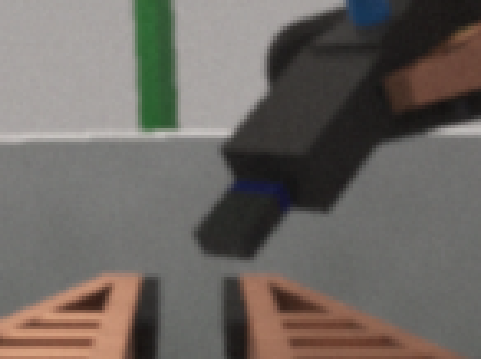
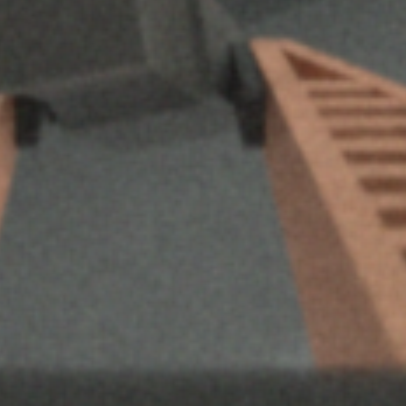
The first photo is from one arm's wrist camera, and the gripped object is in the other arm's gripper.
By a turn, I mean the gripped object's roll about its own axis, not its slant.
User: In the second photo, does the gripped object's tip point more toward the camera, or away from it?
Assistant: away

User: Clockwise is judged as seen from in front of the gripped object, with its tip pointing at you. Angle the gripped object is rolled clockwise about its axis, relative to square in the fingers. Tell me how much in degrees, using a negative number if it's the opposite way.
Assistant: 9.3

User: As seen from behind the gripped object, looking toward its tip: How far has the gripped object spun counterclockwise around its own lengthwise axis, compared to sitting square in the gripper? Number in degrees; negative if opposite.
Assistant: 9.3
